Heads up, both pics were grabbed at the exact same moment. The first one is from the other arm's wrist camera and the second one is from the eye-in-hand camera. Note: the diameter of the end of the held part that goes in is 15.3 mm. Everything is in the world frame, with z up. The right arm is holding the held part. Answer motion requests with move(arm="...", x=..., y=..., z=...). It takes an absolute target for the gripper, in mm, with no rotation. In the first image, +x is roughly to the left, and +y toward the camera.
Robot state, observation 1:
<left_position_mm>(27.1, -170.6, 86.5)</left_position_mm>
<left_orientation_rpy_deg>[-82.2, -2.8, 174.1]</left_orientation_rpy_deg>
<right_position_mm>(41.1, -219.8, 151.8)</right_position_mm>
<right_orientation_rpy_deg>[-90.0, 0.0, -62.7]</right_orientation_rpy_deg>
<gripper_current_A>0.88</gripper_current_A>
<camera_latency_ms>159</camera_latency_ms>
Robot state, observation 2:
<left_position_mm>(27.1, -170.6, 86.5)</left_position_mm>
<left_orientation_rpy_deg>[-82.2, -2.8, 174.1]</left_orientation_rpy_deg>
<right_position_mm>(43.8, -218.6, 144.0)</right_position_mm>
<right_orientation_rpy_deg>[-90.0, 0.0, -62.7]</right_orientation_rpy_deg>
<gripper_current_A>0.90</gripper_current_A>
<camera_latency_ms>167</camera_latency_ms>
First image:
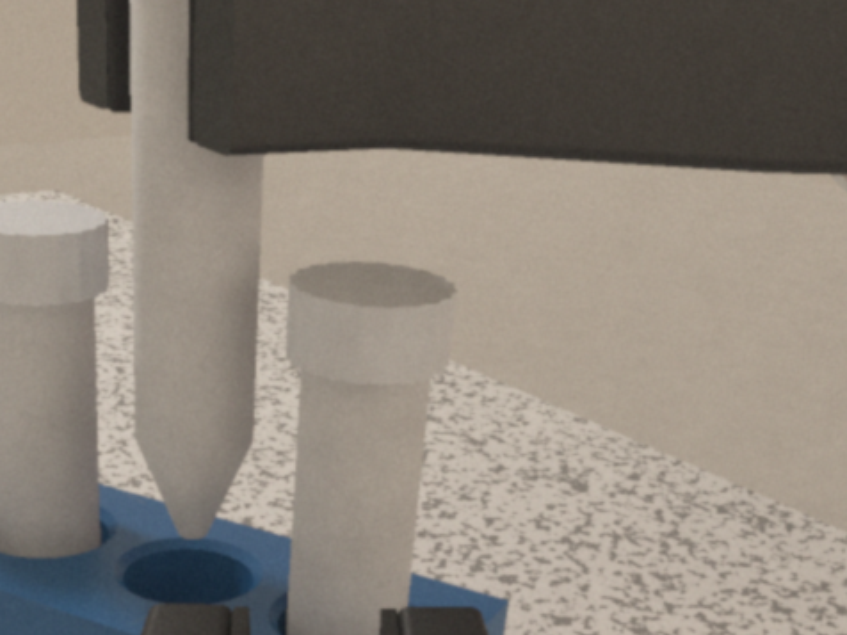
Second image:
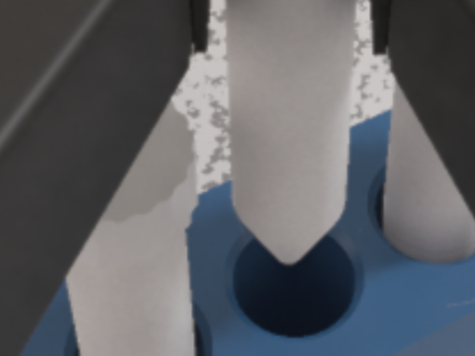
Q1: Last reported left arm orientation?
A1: [-82.2, -2.8, 174.1]
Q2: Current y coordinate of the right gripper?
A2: -218.6 mm
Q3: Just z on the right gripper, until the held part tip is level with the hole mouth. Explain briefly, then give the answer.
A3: Now at (43.8, -218.6, 144.0)
Move by (0.0, 0.0, -5.9)
x: 43.8 + 0.0 = 43.8
y: -218.6 + 0.0 = -218.6
z: 144.0 - 5.9 = 138.1
So: move(arm="right", x=43.8, y=-218.6, z=138.1)
